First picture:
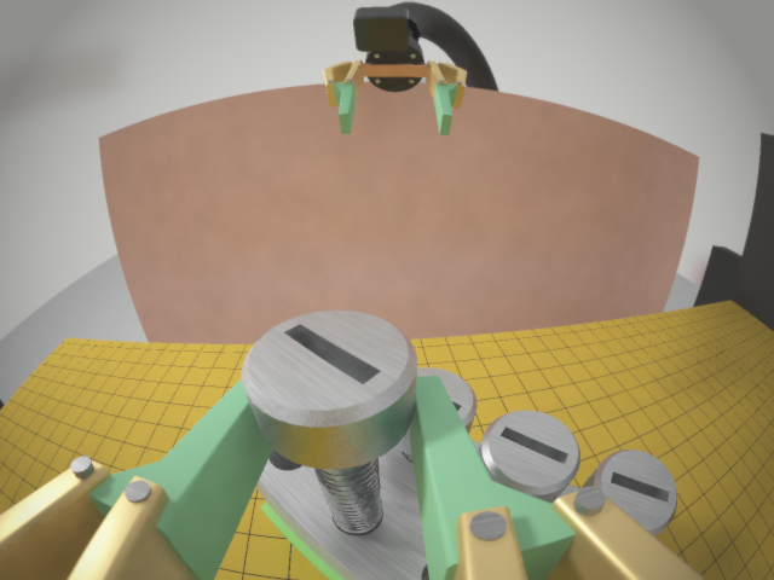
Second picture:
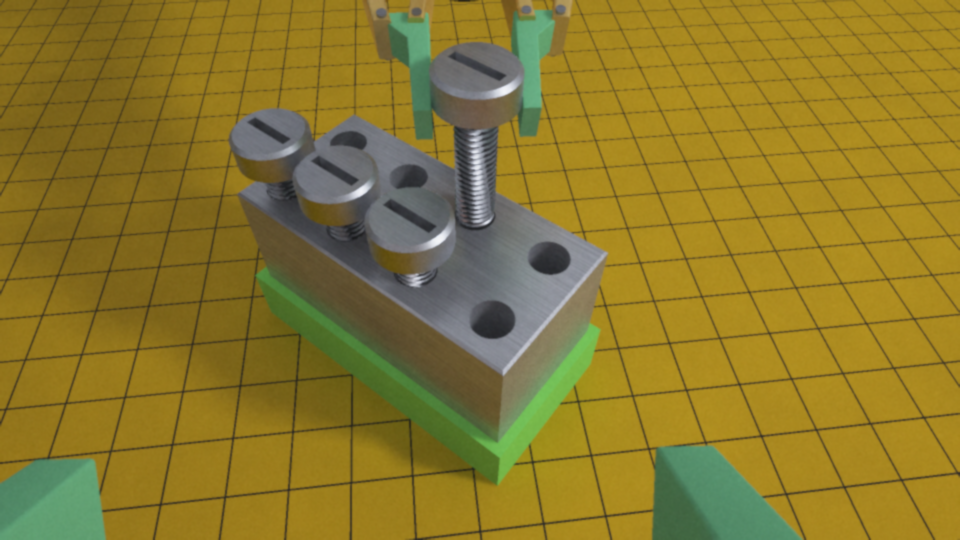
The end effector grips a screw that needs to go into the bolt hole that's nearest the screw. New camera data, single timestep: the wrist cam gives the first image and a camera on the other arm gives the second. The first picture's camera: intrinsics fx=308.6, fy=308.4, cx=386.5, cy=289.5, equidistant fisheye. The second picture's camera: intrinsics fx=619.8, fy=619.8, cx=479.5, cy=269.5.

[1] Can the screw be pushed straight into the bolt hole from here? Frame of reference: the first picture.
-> Yes. It's lined up and straight, so slide it straight in.
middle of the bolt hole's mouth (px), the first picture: (357, 513)
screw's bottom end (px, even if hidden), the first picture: (357, 512)
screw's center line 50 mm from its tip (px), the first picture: (342, 445)
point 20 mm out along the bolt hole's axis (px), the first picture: (353, 493)
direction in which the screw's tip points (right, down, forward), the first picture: [0.01, 0.90, 0.44]
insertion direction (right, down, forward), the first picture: [0.00, 0.90, 0.44]
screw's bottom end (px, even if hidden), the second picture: (474, 213)
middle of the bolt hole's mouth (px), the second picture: (474, 215)
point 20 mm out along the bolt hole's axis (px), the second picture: (475, 186)
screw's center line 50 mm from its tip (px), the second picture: (476, 134)
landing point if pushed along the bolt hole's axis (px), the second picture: (474, 215)
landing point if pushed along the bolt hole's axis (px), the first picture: (357, 513)
